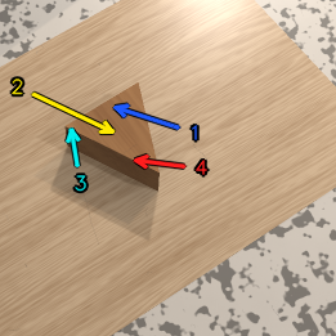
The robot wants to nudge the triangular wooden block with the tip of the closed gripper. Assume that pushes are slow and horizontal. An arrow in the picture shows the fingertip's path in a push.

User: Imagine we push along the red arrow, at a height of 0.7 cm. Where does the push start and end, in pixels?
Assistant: From [183, 166] to [136, 160]

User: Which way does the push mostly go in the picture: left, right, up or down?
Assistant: left

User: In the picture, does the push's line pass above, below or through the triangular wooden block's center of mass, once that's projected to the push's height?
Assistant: Below it

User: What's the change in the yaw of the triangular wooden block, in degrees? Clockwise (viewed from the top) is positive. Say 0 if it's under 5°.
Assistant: 30
